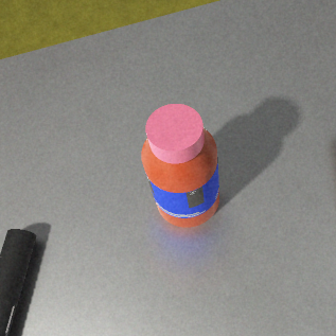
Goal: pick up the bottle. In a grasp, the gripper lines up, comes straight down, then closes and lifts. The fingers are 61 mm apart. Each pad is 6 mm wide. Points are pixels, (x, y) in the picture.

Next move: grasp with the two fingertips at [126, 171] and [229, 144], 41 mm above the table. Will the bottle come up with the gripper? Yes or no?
Yes
